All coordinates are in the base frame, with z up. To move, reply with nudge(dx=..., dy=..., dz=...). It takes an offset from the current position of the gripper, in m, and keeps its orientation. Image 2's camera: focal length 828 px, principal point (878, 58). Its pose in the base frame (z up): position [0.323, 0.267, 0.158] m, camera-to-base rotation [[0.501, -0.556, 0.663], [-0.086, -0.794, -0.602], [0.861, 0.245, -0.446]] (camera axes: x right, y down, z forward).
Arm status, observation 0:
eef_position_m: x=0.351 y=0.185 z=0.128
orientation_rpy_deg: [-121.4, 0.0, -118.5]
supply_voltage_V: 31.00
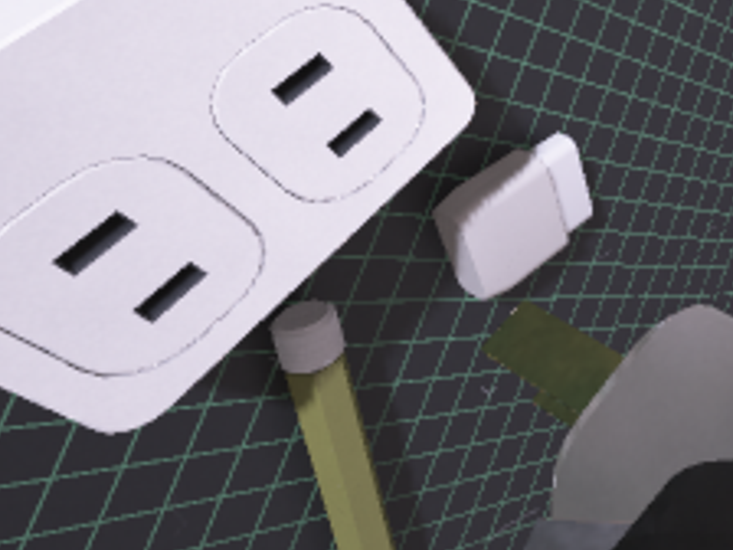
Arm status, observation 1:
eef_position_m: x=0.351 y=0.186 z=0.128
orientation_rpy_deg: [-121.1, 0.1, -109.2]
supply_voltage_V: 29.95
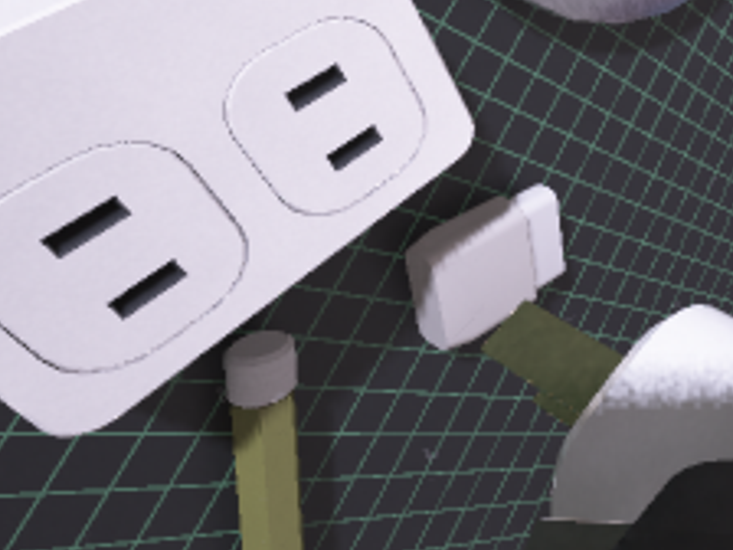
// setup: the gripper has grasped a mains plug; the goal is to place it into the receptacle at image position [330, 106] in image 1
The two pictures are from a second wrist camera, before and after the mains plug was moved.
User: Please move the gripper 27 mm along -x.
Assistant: nudge(dx=-0.027, dy=0.000, dz=0.000)
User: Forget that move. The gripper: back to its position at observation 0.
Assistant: nudge(dx=0.000, dy=-0.001, dz=0.000)
